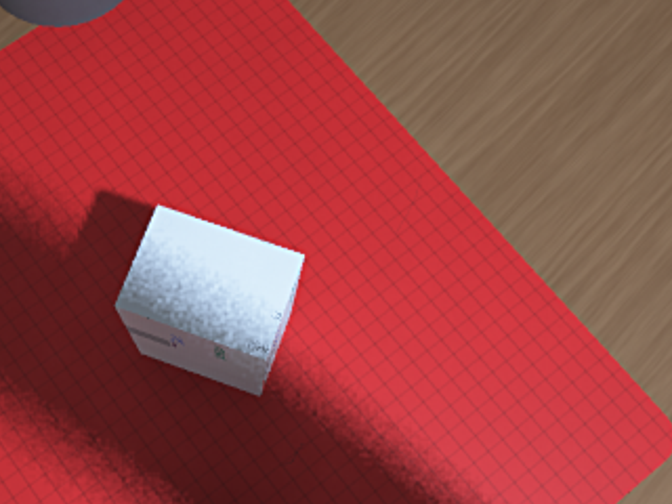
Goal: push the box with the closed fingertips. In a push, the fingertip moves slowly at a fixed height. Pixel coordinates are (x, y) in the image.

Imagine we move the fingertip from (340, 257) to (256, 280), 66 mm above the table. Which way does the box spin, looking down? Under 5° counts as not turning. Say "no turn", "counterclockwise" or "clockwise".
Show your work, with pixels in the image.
In the image, it goes mostly left.
The center of mass is at (213, 309). Projected to the push's height, it's at (211, 292).
The push's line passes through the center of mass.
Pushing left, through the center of mass, slides it with almost no turn.
Answer: no turn
